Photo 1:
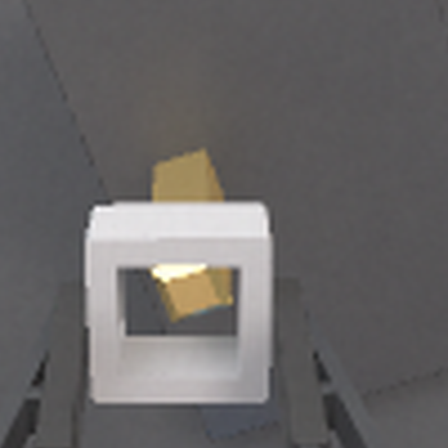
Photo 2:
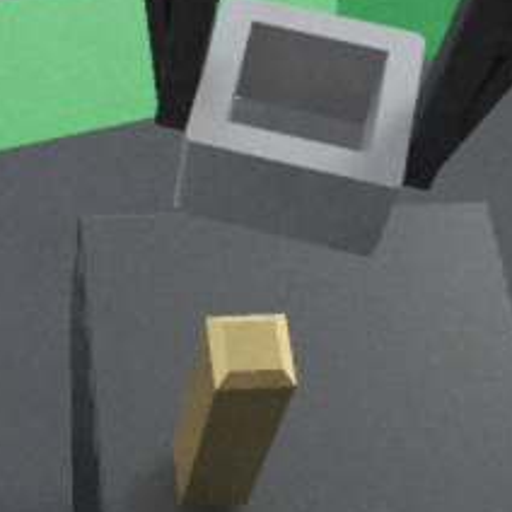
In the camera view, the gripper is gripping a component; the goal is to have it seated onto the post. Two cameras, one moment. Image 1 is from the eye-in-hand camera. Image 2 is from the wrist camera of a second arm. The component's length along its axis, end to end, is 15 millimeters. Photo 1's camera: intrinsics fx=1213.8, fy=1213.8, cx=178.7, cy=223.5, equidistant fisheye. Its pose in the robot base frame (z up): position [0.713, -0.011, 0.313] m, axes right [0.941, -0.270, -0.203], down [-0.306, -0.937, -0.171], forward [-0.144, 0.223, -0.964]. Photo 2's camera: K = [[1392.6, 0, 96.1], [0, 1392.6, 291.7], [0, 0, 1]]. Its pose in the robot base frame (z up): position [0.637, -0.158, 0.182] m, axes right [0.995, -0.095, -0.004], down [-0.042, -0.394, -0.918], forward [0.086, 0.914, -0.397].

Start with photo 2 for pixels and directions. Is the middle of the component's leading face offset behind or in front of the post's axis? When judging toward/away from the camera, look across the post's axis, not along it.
Behind

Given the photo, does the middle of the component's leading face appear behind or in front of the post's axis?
Behind

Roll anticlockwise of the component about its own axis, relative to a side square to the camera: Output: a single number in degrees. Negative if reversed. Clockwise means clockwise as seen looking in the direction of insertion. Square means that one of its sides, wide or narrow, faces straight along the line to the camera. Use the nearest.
2

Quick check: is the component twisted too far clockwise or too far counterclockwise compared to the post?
clockwise

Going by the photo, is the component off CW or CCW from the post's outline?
It's off 19° CW.

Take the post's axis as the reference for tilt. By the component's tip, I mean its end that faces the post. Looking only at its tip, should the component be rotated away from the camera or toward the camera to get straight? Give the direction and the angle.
Away from the camera, 5°

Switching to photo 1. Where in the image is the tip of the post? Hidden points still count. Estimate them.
(191, 292)

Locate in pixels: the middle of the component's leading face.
(180, 283)

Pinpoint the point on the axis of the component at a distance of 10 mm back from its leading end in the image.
(179, 309)

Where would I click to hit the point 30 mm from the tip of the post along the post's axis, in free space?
(194, 380)

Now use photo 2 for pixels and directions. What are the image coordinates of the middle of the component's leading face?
(289, 158)

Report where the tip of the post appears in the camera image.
(252, 345)

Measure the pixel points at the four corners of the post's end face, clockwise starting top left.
(222, 322), (275, 320), (283, 368), (229, 371)

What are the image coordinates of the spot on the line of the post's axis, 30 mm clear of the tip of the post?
(287, 241)

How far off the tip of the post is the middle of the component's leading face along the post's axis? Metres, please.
0.0258 m

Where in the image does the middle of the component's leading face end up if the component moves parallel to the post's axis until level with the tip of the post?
(260, 253)

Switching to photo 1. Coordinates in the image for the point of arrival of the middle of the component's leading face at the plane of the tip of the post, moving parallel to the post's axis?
(179, 215)
